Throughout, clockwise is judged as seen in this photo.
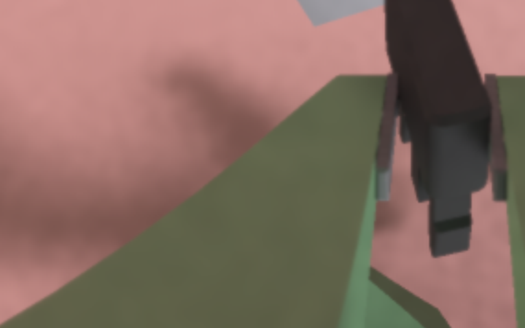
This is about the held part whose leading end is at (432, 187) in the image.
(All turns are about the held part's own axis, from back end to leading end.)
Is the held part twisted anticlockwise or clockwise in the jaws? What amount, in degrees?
anticlockwise, 15 degrees

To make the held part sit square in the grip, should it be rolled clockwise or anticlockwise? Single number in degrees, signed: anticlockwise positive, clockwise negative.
-15
